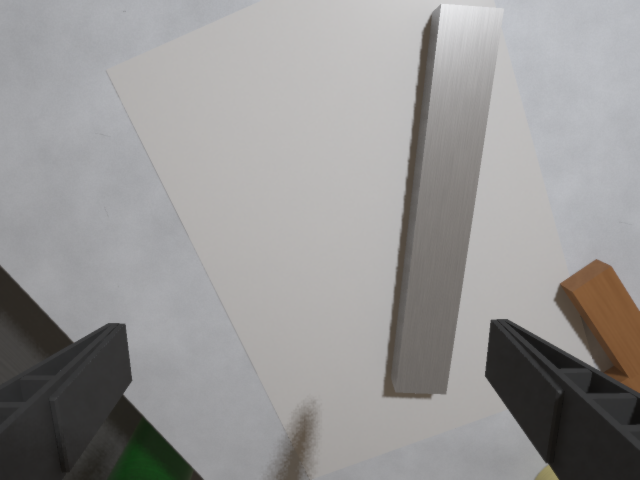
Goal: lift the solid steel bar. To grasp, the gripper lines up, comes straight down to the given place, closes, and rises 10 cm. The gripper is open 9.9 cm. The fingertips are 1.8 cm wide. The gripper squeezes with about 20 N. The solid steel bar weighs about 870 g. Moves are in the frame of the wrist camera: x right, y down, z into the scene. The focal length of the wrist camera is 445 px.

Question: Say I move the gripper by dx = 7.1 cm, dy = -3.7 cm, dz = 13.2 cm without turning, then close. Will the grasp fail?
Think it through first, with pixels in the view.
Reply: Open fingertips: (353, 228) and (524, 227)
Their height above the table: 0.8 cm
Way in: clear.
The fingers overlap it by 0.8 cm from their tips.
Width at the pads: 3.2 cm
Once gripped, the pads press on it head-on.
Weight: about 870 g
Center of mass: (439, 218), 0.6 cm horizontally from the middle of where it's gripped
The pads can hold that.
Answer: No
